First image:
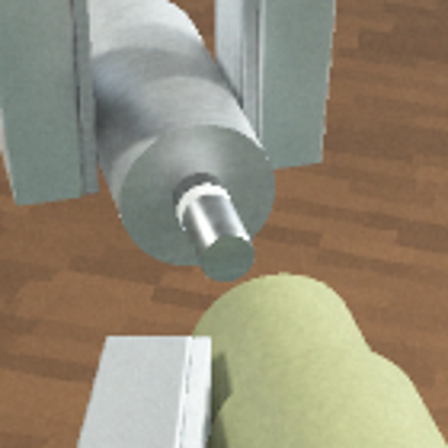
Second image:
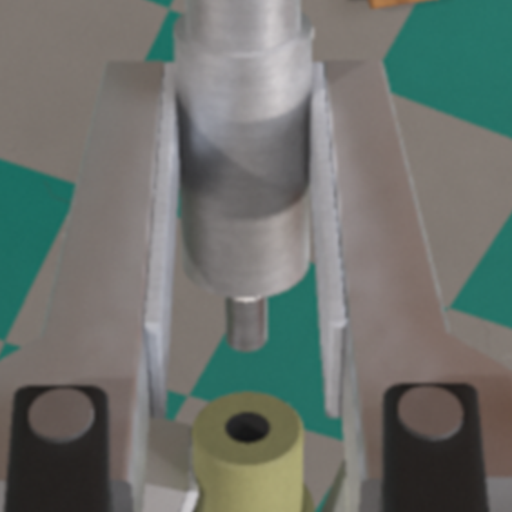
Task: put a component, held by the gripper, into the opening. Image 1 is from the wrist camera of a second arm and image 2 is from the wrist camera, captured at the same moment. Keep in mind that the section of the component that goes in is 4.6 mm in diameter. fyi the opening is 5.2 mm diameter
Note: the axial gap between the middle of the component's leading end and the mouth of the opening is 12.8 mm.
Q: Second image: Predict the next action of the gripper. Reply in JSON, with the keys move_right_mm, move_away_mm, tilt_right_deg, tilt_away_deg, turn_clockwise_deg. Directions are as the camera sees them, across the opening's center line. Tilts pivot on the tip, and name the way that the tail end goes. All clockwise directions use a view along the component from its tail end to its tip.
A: {"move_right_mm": 0.1, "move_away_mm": 0.0, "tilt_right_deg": 0, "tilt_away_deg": 0, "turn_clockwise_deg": 0}

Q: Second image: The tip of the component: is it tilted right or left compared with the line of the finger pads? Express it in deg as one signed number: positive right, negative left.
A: 0
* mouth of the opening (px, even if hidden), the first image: x=270, y=344
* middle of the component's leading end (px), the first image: x=228, y=258
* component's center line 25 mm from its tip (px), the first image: x=162, y=121
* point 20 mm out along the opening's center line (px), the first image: x=209, y=215
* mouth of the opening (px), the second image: x=247, y=427
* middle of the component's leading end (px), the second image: x=246, y=338
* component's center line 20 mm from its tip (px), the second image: x=244, y=185
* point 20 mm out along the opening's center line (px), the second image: x=246, y=285
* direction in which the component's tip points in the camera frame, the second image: [0.01, 0.90, 0.44]
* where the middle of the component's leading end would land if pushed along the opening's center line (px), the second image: x=246, y=427
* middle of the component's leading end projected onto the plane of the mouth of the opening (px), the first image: x=268, y=344
